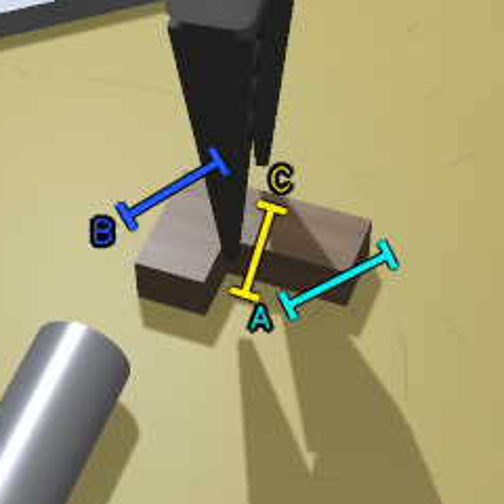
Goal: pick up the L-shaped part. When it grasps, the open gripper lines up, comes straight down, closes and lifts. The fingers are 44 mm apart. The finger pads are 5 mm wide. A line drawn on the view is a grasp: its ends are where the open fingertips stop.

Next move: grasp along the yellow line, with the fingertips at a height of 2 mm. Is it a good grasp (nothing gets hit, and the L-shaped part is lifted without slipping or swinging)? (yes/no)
yes
